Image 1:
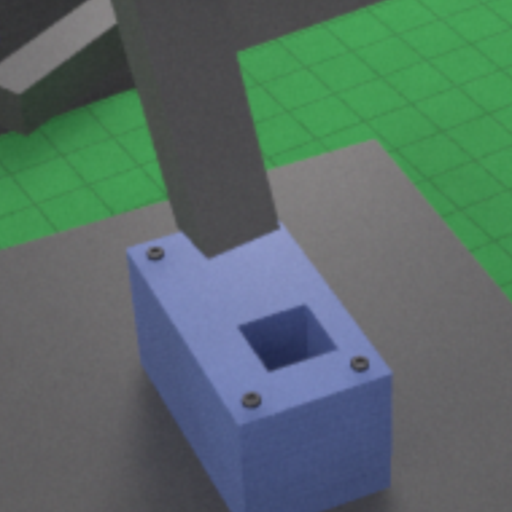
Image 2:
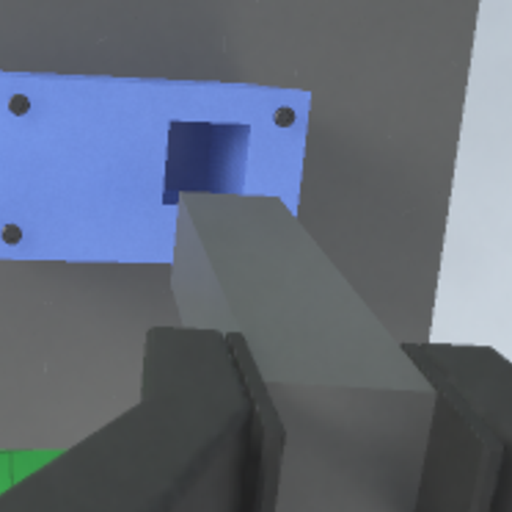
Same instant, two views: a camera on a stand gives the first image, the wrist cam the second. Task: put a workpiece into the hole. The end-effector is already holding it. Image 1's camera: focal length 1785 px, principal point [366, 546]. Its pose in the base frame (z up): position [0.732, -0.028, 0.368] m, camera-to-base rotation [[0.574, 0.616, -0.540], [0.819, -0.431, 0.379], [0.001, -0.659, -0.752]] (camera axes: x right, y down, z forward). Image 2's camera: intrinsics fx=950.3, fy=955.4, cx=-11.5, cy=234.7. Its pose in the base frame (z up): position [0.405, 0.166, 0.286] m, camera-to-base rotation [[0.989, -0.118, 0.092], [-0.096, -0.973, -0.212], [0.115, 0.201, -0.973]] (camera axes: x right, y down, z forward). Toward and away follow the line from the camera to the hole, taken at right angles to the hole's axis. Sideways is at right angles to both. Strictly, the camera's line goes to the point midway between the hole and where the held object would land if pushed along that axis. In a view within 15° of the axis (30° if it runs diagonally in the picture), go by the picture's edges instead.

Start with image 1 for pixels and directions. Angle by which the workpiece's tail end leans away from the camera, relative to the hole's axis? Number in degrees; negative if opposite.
+7.8
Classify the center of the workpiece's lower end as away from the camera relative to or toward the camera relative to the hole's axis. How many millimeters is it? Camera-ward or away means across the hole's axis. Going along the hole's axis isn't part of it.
Away, 2.2 mm
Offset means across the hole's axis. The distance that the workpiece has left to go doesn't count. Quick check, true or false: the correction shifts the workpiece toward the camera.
True
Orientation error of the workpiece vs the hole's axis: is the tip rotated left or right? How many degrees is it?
Right, 9.8 deg
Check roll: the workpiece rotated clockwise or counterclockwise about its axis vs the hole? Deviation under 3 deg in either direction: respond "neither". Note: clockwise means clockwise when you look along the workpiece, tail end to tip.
neither
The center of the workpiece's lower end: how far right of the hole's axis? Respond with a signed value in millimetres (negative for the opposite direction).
-11.8
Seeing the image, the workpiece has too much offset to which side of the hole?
The left
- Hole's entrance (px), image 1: [287, 337]
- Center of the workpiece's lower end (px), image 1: [228, 227]
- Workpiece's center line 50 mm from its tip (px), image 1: [170, 14]
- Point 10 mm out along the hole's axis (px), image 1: [286, 304]
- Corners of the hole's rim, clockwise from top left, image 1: [236, 325], [306, 303], [339, 349], [268, 372]
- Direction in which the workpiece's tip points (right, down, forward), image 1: [0.18, 0.73, 0.66]
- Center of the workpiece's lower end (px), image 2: [223, 240]
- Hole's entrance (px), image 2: [206, 164]
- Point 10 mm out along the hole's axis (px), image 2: [222, 171]
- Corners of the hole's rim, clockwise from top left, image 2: [169, 120], [250, 124], [242, 207], [161, 204]
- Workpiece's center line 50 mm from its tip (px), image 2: [282, 356]
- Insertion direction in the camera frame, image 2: [-0.11, -0.20, 0.97]
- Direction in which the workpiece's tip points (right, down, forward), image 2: [0.08, -0.30, 0.95]
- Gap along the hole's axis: 30.8 mm
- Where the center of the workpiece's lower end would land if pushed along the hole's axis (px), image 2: [172, 210]
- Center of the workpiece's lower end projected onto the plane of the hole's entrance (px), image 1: [235, 333]
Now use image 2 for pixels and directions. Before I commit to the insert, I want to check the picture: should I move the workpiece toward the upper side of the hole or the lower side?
Move it toward the upper side in the picture.
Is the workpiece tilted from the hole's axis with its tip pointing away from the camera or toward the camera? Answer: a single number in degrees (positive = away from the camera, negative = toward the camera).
+7.7
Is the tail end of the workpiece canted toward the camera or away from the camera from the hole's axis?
Toward
